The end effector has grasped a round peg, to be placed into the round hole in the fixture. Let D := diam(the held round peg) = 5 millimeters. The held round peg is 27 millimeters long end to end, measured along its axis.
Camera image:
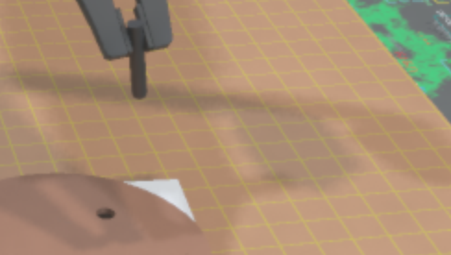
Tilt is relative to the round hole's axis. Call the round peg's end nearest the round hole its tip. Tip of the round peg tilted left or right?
Right

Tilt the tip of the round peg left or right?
Left

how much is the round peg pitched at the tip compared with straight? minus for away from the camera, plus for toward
-6.1°

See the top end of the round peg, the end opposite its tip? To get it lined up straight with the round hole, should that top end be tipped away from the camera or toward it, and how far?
Away from the camera, 6.1 degrees.

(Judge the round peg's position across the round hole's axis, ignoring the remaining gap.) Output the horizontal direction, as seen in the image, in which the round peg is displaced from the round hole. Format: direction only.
right

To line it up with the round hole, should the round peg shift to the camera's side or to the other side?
the other side

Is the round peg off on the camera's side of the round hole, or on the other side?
the camera's side

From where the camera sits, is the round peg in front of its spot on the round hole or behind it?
in front
